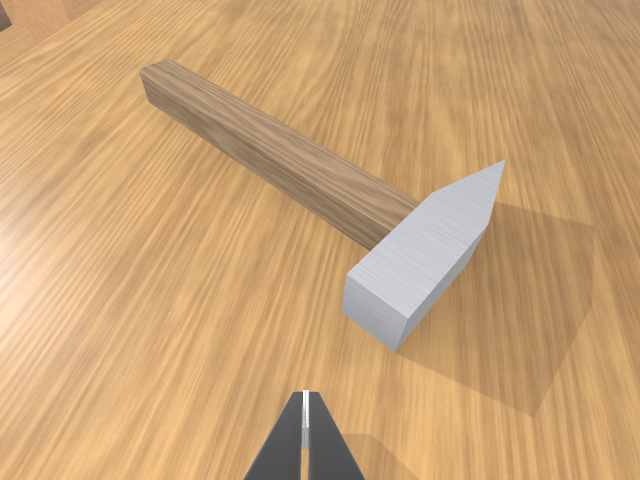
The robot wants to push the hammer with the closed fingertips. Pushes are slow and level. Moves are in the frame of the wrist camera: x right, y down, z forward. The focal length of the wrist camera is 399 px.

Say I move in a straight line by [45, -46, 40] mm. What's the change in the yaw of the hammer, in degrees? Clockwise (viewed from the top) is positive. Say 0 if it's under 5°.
-9
